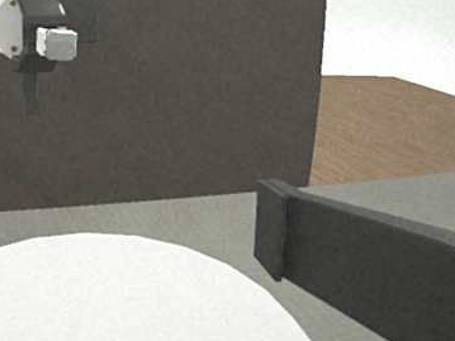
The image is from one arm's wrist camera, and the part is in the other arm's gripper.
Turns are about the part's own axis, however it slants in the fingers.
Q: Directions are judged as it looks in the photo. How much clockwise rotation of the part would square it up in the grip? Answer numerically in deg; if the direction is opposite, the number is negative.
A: -4
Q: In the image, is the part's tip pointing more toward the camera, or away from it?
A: Toward
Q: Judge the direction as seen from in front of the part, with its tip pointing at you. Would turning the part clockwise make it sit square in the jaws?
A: No
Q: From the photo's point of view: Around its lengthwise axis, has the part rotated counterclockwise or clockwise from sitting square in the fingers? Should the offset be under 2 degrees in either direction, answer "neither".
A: Clockwise
